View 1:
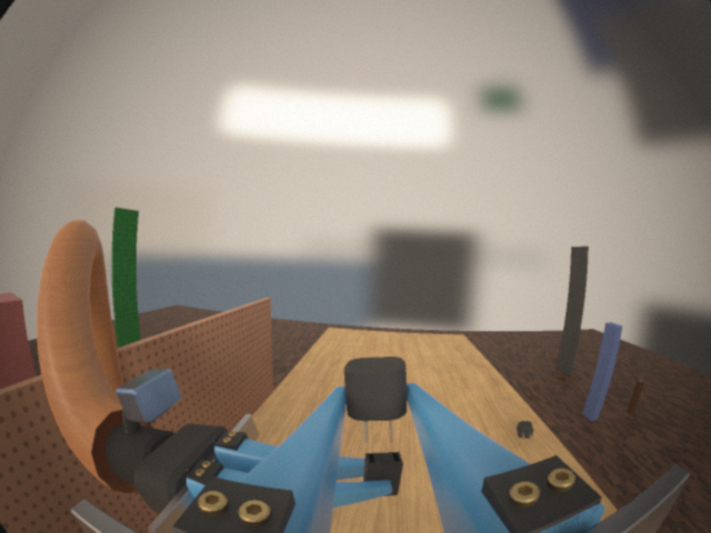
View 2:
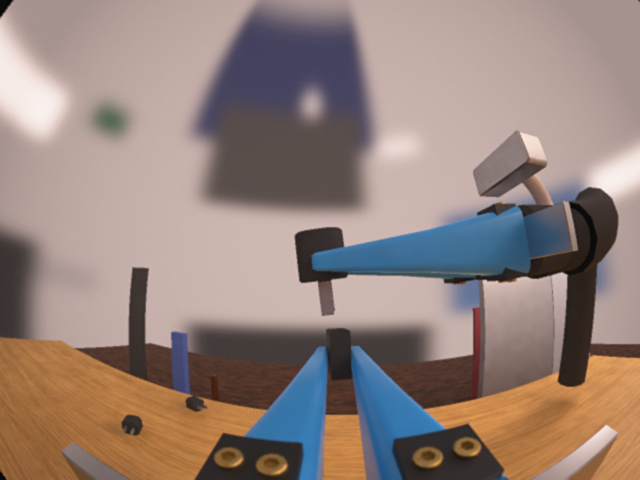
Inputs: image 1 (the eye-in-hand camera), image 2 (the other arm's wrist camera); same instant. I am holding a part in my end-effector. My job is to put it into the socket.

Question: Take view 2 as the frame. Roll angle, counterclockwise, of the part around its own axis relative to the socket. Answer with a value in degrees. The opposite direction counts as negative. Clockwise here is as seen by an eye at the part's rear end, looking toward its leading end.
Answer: -10
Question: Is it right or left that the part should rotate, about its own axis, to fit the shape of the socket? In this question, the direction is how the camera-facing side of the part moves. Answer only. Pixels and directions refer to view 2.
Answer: Right
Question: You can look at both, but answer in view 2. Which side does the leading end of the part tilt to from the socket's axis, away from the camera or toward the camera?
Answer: Away
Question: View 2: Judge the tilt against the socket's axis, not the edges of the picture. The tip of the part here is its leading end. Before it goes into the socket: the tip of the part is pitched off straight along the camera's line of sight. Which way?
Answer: Away from the lens
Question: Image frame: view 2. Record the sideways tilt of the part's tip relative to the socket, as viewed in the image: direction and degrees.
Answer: Right, 4°
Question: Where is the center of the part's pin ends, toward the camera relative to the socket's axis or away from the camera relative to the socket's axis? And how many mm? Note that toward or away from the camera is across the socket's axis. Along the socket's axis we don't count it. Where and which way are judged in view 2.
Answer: Toward, 3.2 mm
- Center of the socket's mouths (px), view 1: (383, 457)
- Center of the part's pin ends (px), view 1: (378, 440)
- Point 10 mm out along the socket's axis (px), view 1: (385, 443)
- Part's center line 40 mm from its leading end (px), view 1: (375, 369)
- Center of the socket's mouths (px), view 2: (337, 329)
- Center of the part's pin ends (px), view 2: (328, 313)
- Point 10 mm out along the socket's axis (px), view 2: (336, 311)
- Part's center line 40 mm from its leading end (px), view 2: (319, 239)
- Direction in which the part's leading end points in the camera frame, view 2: [0.12, 0.98, -0.15]
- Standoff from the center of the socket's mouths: 9.1 mm
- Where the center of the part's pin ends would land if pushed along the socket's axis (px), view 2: (329, 330)
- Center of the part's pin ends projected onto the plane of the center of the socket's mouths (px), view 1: (377, 453)
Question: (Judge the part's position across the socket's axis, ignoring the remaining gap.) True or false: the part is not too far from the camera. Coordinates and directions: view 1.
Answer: False
